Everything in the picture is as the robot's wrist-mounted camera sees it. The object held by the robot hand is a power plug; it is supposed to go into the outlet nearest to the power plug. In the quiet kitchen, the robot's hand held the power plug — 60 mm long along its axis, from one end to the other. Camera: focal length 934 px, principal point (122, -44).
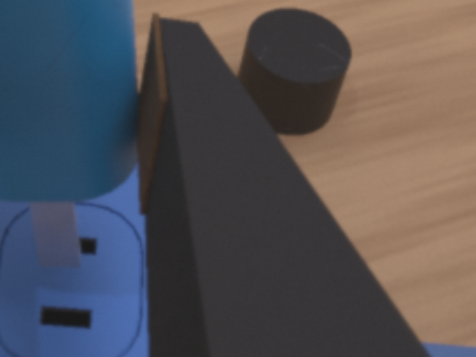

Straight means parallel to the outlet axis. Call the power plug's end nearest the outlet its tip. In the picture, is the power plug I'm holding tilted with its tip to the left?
No
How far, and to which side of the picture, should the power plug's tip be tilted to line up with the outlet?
8° to the left
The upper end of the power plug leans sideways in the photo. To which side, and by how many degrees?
Left, 8°
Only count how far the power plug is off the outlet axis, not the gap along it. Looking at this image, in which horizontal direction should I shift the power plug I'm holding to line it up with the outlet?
To the right.
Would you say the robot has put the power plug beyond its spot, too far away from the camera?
Yes
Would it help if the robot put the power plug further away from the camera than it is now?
No
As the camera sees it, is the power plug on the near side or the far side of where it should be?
the far side
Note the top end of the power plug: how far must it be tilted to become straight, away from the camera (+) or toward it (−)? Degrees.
-6°
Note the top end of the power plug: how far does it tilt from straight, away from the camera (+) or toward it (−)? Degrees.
6°
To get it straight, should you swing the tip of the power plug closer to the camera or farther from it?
farther
